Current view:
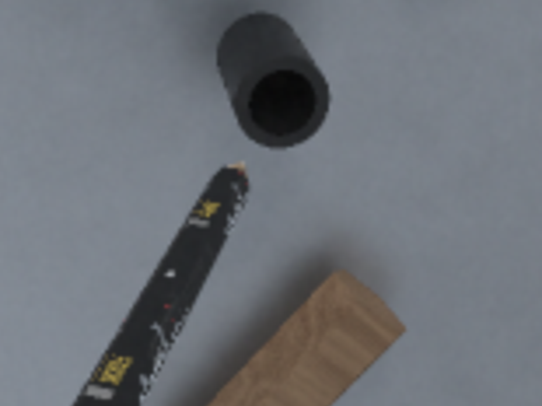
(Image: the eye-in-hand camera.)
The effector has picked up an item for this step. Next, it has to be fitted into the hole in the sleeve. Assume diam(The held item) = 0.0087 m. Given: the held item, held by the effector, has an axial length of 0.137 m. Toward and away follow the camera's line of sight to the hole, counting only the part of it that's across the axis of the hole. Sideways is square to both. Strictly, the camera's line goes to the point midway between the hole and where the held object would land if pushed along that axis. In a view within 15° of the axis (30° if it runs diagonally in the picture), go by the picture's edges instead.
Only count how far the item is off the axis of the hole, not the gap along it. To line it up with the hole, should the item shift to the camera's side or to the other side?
the camera's side

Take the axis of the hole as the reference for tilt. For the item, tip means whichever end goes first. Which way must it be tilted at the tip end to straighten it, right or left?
left

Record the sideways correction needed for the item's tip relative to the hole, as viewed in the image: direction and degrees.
Left, 14°

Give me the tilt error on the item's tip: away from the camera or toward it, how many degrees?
Away from the camera, 7°

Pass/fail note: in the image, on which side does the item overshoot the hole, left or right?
Left
